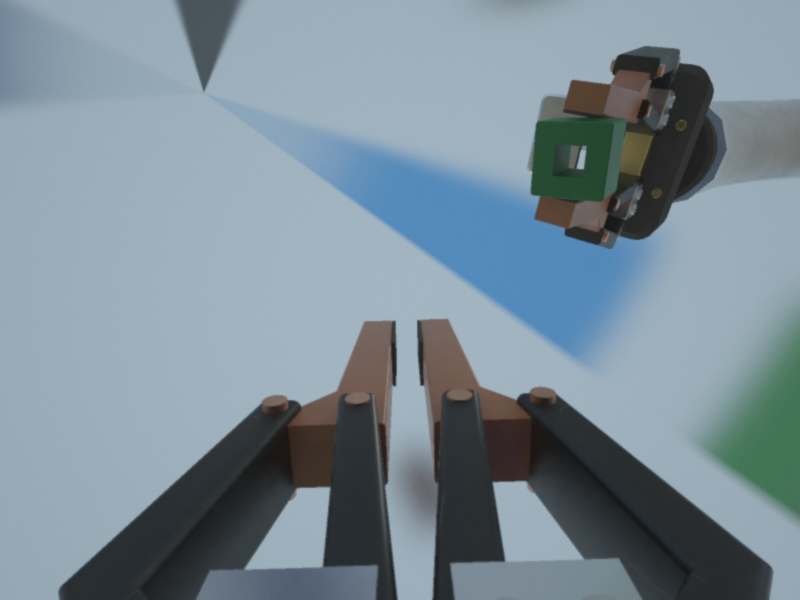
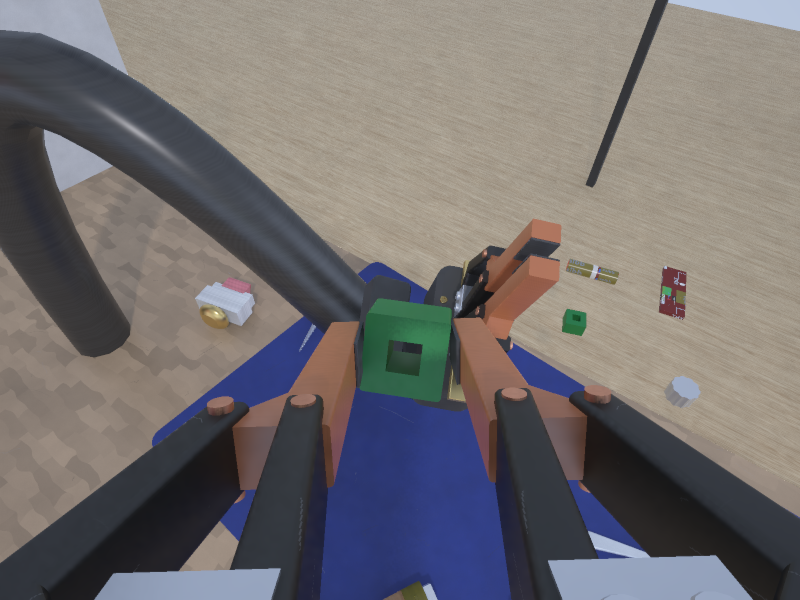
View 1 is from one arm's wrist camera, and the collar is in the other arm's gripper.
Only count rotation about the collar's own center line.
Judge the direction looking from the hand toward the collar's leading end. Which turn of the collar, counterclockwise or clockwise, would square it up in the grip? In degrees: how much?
8.3 degrees counterclockwise
